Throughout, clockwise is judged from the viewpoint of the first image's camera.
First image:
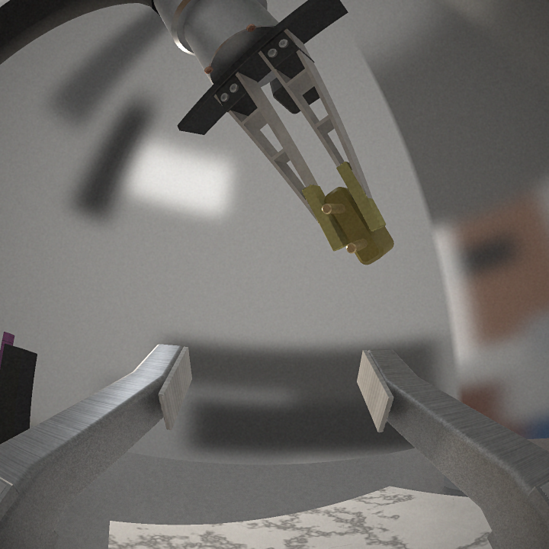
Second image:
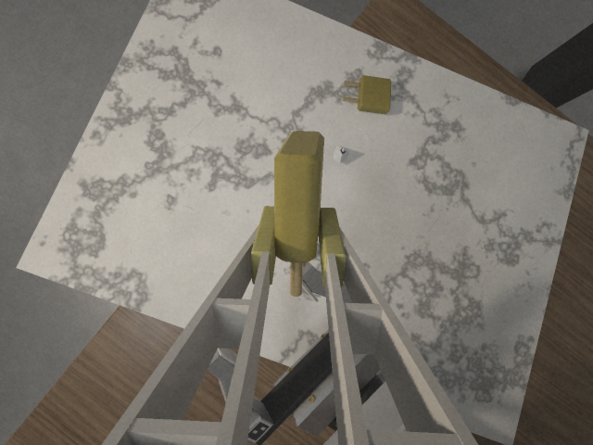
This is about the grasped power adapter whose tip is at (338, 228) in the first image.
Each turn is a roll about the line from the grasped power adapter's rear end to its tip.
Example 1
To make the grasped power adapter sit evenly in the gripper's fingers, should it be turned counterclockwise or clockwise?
clockwise
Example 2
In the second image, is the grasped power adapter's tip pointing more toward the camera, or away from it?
away
